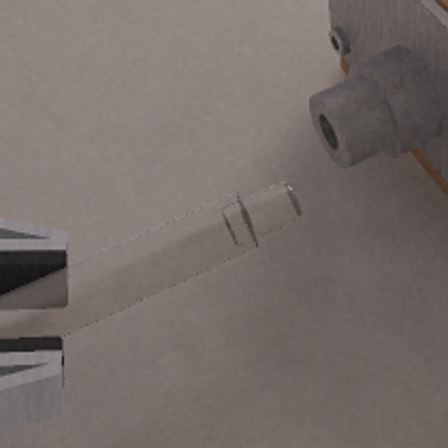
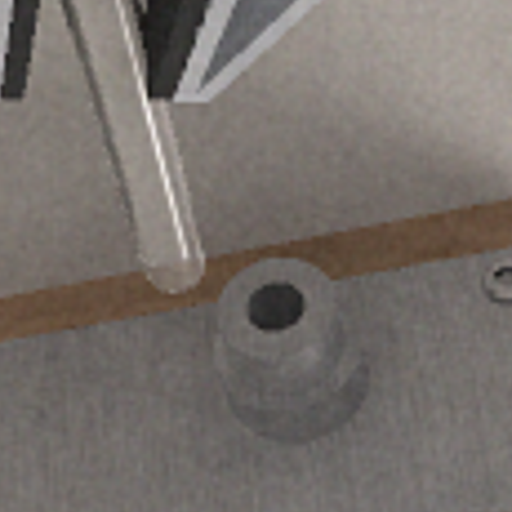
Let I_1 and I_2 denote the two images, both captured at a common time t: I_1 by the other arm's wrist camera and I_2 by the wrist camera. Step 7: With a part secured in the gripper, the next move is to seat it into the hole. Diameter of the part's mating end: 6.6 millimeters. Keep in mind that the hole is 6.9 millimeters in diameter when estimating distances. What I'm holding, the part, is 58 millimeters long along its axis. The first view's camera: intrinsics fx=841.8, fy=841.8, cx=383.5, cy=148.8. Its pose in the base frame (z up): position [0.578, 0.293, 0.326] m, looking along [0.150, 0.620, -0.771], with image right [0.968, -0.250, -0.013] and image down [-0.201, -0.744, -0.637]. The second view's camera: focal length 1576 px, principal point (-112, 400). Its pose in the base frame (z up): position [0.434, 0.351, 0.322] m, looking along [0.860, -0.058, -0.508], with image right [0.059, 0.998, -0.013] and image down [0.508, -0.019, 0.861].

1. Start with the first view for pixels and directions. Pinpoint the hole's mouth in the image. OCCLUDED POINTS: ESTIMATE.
(328, 132)

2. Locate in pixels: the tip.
(293, 199)

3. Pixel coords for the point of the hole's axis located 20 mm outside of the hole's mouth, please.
(221, 181)

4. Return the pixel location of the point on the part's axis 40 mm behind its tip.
(46, 310)

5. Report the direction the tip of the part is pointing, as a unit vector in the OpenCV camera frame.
[0.88, -0.39, 0.28]

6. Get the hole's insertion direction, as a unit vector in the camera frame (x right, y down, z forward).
[0.85, -0.41, 0.32]

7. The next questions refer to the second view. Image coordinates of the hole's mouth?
(275, 306)

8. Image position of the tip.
(175, 270)

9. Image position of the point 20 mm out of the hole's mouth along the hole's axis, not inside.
(247, 209)

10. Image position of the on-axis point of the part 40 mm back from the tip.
(108, 25)

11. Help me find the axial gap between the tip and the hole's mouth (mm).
11.8 mm

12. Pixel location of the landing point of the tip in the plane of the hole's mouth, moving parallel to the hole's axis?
(195, 323)

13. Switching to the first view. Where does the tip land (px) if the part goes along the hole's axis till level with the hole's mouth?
(356, 168)

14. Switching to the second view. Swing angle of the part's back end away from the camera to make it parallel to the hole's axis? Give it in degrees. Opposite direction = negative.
-0.8

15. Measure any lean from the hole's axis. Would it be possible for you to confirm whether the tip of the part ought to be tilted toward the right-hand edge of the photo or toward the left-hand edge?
It ought to be tilted toward the right-hand edge.

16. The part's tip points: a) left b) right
a

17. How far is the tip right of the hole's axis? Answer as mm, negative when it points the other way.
-9.5

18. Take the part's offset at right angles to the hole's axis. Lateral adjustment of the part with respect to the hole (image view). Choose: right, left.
Right

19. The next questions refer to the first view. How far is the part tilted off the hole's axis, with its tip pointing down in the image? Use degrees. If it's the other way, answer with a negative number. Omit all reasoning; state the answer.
1.4

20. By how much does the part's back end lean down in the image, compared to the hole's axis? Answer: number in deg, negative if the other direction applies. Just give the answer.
-1.4

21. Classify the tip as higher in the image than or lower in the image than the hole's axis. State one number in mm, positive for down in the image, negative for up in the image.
7.5

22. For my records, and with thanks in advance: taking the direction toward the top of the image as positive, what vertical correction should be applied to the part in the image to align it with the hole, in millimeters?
+7.5 mm
